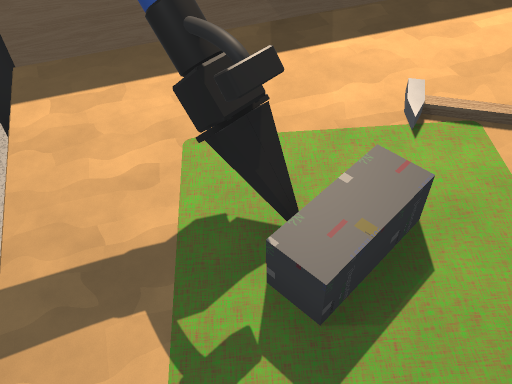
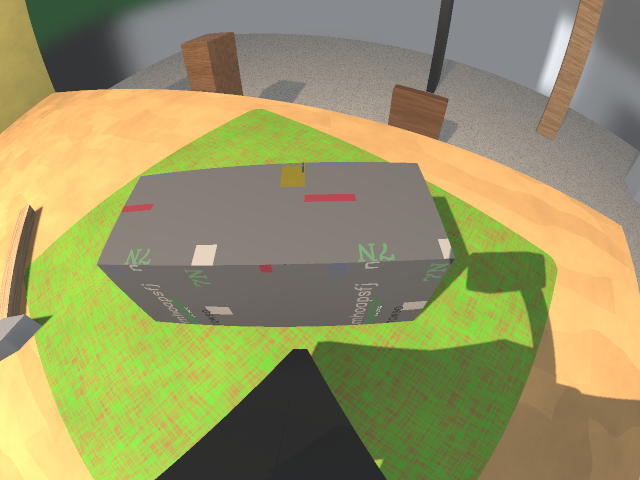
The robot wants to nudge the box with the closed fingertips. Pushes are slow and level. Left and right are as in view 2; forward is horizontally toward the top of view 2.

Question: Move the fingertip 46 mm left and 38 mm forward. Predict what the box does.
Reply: It slides, and turns clockwise by about 15° (seen from above).
